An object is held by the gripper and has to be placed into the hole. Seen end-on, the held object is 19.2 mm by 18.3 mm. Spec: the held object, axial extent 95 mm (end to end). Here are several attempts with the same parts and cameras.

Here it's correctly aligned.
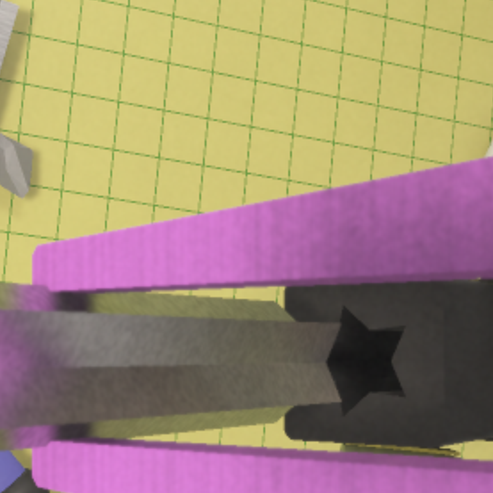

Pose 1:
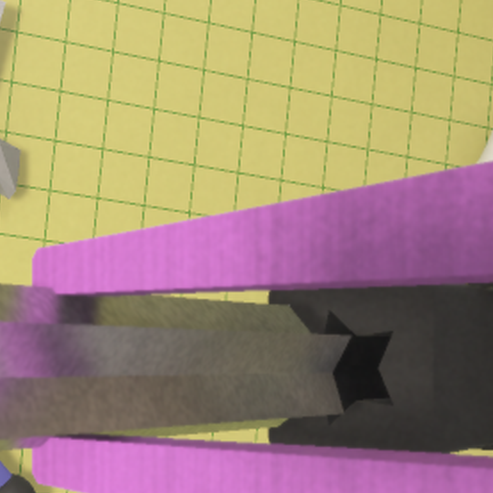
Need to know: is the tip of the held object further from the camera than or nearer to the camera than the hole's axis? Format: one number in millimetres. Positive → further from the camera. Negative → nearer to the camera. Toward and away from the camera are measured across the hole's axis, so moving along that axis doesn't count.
0

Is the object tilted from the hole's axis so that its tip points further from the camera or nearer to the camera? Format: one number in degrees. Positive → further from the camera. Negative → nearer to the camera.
-1

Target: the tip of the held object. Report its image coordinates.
[300, 368]

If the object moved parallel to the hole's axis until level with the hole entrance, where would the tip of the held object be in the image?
[346, 367]

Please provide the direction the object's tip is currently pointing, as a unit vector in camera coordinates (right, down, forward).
[0.64, 0.01, 0.76]

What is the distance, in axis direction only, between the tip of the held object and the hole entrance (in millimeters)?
16 mm

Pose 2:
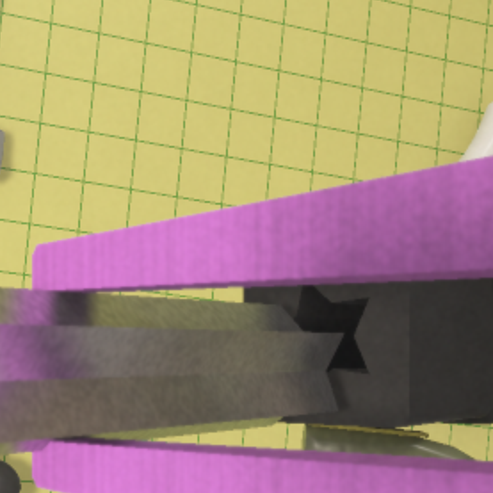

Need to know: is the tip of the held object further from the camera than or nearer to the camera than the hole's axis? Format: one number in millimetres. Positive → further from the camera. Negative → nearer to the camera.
0

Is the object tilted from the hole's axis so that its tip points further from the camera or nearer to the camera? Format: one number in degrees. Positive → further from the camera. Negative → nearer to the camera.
0

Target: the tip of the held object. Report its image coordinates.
[293, 367]

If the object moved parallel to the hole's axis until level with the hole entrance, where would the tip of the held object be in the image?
[319, 366]

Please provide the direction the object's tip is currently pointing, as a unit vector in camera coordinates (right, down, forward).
[0.62, 0.00, 0.78]

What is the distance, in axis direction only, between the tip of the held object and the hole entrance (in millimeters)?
9 mm

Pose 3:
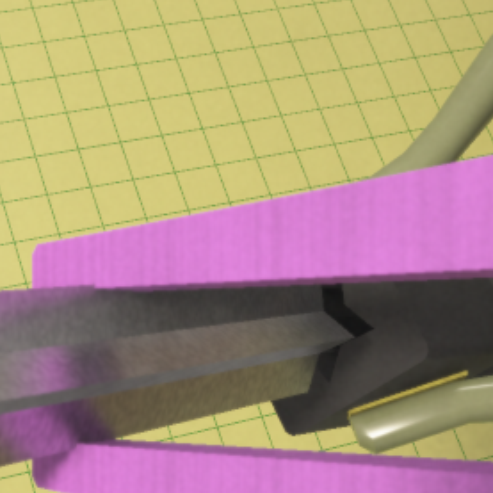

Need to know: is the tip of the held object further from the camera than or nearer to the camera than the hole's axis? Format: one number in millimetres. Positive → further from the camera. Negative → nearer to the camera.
-2

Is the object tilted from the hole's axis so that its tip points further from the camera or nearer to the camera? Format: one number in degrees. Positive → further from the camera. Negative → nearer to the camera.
+3

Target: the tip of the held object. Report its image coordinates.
[295, 328]

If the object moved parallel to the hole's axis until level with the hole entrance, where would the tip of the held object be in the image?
[330, 326]

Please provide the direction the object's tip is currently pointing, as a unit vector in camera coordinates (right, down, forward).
[0.63, -0.09, 0.77]

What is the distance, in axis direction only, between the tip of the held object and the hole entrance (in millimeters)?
10 mm

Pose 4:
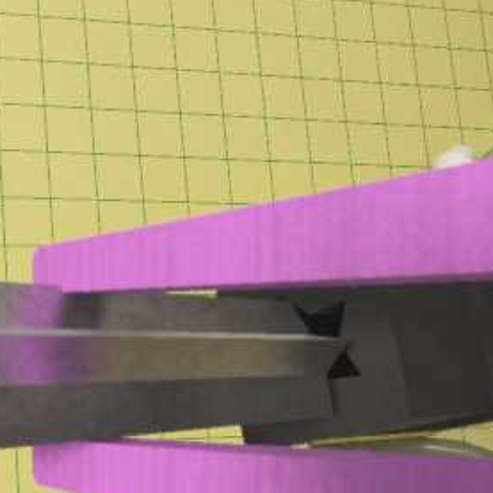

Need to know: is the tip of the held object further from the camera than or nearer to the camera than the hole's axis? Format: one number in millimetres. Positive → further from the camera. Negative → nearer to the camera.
-1

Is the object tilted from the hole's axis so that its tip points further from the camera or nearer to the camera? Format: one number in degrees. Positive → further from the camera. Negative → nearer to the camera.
0

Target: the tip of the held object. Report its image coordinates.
[294, 365]

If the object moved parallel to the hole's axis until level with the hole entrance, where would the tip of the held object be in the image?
[310, 365]

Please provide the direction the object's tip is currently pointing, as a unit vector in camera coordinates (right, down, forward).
[0.63, 0.00, 0.78]

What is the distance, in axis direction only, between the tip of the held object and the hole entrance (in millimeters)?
5 mm

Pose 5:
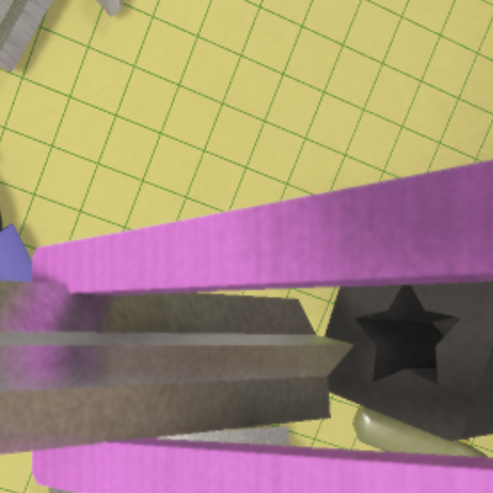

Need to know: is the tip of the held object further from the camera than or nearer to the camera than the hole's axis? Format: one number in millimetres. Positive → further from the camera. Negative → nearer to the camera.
+5

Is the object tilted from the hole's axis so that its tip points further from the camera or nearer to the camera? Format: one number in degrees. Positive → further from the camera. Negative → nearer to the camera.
0

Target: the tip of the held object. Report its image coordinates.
[297, 363]

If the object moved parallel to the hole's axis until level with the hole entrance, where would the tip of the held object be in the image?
[380, 362]

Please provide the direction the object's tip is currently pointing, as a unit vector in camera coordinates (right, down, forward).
[0.64, 0.00, 0.77]

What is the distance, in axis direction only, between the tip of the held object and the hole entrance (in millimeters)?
30 mm

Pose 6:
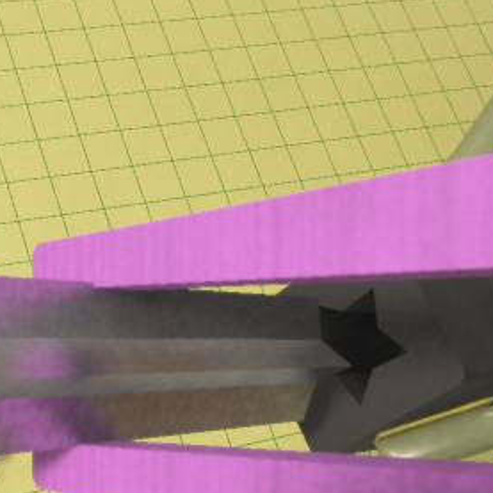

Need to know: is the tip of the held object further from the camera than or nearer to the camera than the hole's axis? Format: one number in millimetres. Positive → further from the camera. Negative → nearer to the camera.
+3

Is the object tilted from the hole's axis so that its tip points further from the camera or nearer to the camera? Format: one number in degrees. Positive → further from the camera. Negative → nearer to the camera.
0

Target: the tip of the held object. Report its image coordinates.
[292, 356]

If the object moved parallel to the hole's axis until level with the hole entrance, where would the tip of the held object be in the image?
[332, 356]

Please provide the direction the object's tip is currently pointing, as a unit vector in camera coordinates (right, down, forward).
[0.62, 0.00, 0.78]

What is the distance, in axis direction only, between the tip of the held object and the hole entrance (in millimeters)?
13 mm

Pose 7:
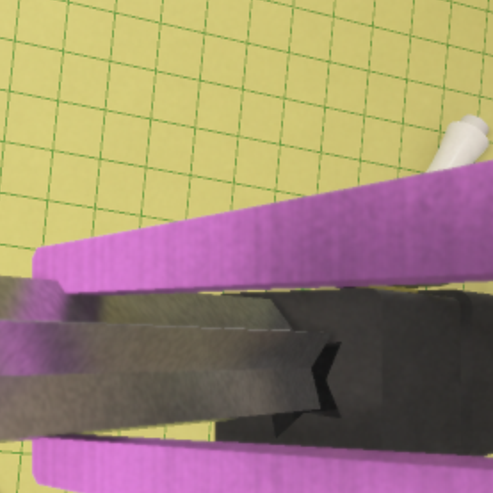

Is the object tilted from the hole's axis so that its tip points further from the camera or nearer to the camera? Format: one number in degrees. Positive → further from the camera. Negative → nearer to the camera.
+1

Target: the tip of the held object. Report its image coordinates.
[278, 362]

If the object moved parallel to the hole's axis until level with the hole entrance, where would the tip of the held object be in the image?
[293, 361]

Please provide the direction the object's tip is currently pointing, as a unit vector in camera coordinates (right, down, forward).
[0.58, 0.00, 0.81]

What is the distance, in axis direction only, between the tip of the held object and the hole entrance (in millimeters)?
5 mm
